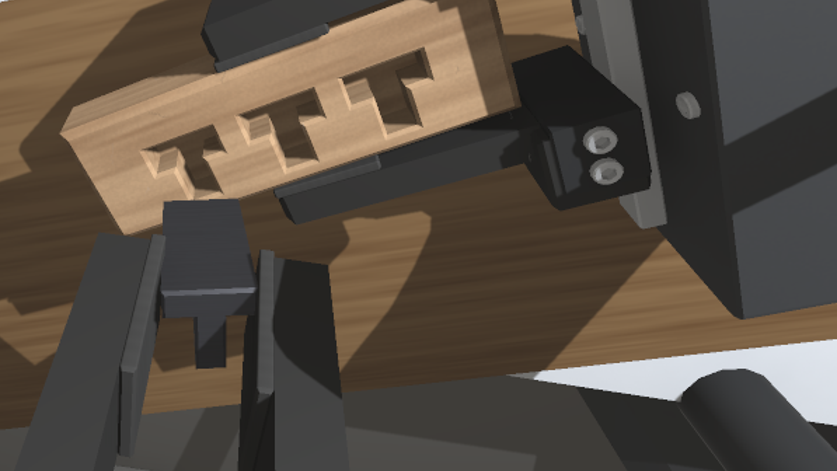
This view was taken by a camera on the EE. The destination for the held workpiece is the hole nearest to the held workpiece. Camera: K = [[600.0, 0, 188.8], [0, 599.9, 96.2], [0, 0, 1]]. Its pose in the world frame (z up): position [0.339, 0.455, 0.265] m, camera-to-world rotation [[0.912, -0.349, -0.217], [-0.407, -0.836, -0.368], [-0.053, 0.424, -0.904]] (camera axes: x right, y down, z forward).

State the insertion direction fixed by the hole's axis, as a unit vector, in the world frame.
[0.01, 0.00, -1.00]
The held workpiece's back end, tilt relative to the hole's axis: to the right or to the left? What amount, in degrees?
Right, 4°
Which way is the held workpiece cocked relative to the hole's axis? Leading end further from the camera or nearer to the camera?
Further
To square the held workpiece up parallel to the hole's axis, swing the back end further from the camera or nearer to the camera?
Further
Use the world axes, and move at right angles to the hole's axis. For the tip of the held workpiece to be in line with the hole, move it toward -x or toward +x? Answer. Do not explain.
-x
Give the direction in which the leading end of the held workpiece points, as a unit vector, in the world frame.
[-0.12, -0.08, -0.99]
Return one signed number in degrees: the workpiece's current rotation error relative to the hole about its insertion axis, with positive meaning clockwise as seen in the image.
22
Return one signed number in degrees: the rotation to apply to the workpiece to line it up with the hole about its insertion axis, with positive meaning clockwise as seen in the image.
-22
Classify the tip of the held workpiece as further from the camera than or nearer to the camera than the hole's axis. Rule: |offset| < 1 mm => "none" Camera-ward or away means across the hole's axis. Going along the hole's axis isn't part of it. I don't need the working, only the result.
Further
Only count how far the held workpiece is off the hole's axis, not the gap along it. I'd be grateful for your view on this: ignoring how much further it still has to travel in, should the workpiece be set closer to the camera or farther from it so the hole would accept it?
closer
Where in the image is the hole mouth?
(192, 169)
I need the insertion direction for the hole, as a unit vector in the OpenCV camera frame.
[0.06, -0.43, 0.90]
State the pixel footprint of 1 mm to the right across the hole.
4.2
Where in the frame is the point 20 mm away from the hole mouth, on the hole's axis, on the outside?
(186, 221)
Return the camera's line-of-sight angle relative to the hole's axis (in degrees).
32°
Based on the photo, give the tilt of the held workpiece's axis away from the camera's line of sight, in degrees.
31°
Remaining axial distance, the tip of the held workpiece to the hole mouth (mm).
19.9 mm
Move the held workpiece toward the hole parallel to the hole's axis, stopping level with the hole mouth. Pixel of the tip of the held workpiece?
(204, 179)
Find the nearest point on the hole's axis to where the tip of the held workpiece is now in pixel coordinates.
(186, 220)
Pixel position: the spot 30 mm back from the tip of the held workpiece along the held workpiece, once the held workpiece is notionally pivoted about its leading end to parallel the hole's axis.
(194, 346)
